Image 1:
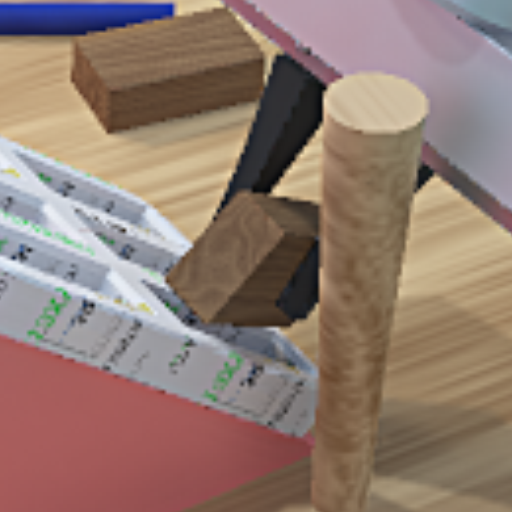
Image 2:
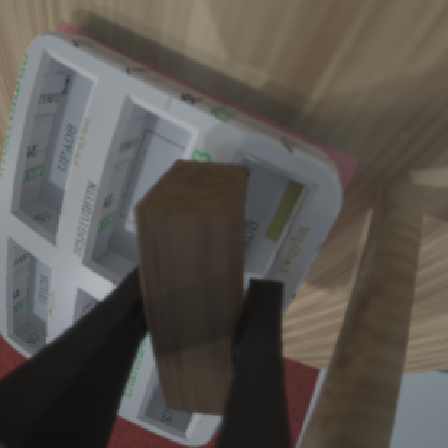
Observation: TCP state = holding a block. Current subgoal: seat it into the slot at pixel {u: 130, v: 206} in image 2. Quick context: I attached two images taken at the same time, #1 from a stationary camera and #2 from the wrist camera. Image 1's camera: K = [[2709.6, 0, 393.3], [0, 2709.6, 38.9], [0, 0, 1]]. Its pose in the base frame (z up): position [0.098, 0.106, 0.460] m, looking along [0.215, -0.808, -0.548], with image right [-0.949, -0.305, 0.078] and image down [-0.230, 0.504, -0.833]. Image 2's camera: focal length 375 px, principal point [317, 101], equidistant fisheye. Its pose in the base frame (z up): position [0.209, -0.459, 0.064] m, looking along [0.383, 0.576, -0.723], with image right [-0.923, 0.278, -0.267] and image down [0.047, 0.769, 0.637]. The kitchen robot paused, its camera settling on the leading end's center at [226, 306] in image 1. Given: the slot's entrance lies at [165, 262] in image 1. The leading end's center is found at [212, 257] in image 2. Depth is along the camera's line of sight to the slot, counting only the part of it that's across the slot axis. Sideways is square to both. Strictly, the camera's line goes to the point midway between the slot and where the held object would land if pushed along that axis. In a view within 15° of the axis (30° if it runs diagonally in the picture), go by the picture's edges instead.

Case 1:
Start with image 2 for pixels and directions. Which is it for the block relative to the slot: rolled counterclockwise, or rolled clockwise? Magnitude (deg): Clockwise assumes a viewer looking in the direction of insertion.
counterclockwise, 19°
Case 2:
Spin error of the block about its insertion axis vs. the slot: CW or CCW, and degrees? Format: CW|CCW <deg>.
CCW 19
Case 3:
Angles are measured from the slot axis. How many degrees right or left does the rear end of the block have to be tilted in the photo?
6° left.
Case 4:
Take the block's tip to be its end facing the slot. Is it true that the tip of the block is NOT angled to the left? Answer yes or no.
no
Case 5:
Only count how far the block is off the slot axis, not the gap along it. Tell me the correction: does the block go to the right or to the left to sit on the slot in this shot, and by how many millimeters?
To the left, 23.7 millimeters
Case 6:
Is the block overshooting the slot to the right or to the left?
right
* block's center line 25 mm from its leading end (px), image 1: [291, 231]
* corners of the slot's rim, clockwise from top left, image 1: [81, 217], [209, 269], [245, 305], [117, 254]
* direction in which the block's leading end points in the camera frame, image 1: [-0.65, 0.75, 0.16]
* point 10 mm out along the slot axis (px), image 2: [111, 220]
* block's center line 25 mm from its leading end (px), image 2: [194, 321]
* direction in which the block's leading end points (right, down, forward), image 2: [-0.11, -0.12, 0.99]
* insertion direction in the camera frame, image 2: [0.01, -0.08, 1.00]
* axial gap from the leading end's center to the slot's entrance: 3.2 mm
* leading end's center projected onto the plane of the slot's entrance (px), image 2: [215, 251]
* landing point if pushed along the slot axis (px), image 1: [219, 316]
